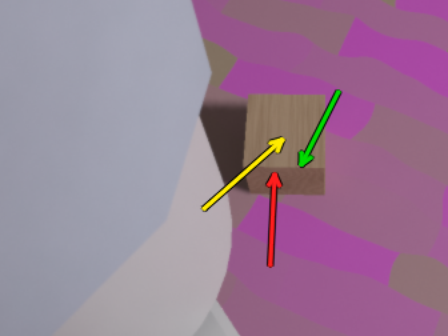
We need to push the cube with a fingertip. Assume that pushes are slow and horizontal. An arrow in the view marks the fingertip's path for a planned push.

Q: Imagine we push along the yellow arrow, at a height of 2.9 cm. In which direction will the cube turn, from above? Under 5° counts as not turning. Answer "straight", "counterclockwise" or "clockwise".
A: straight
